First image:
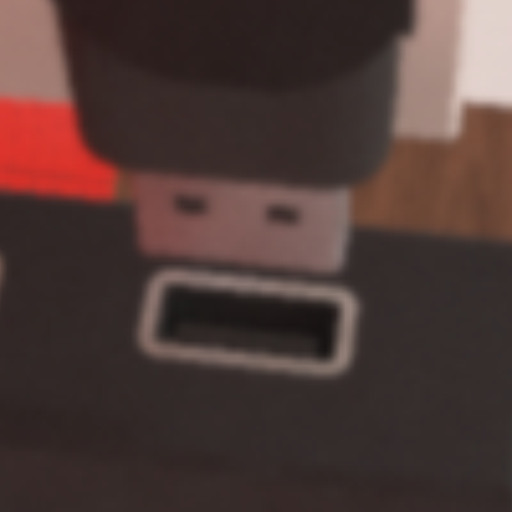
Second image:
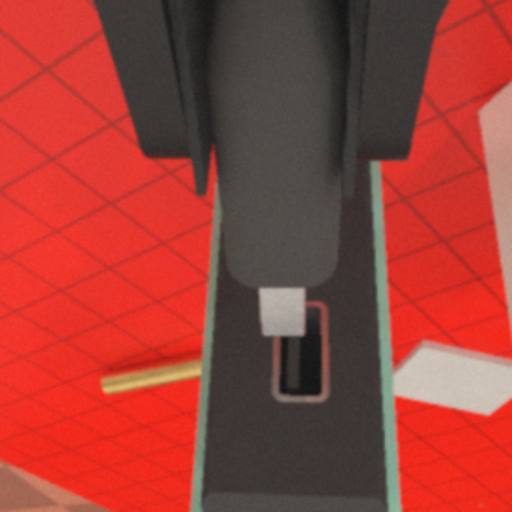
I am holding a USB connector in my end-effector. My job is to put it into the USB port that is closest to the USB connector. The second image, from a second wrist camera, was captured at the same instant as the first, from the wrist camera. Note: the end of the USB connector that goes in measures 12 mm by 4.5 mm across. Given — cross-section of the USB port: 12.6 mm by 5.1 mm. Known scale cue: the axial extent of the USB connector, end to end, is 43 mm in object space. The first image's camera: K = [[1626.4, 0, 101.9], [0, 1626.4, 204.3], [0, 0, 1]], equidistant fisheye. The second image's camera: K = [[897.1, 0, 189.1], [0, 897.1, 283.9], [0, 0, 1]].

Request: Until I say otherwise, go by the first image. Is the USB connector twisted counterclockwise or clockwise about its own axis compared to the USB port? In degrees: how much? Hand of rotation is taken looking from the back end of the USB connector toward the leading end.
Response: 0°

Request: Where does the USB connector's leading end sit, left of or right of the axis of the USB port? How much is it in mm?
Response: 0 mm

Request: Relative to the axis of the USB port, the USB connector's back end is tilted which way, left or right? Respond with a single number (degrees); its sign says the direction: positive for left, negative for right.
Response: 0

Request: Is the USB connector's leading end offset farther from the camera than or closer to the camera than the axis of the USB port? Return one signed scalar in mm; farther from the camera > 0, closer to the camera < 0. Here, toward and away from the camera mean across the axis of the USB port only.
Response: -2

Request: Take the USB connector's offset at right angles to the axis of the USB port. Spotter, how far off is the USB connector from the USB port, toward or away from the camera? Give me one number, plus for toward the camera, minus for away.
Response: +2 mm

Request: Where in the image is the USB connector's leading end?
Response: (245, 233)

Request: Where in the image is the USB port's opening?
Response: (248, 321)

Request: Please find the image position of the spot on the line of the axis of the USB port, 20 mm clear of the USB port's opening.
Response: (238, 144)

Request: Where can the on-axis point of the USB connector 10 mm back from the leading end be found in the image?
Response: (239, 132)

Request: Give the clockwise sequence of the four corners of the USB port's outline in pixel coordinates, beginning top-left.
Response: (163, 280), (344, 300), (336, 365), (150, 343)

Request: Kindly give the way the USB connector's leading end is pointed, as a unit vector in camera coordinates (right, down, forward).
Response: [0.10, 0.57, 0.82]

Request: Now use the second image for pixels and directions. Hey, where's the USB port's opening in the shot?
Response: (300, 349)

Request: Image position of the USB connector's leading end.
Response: (284, 289)

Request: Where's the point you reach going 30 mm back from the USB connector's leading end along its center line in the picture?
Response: (278, 82)

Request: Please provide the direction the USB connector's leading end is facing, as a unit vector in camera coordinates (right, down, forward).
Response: [0.10, 0.57, 0.82]

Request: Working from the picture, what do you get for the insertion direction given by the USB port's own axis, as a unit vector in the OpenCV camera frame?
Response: [0.10, 0.57, 0.82]

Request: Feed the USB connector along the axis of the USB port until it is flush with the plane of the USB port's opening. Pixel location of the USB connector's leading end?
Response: (285, 352)

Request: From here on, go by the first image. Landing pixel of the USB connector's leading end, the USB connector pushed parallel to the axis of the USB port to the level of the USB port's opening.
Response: (250, 345)

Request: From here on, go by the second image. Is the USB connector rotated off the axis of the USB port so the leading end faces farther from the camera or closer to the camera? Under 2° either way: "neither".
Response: neither

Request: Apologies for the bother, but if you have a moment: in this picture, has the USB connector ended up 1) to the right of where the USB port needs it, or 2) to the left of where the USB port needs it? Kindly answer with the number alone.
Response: 2

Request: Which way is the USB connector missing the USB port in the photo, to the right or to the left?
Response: It's missing it to the left.
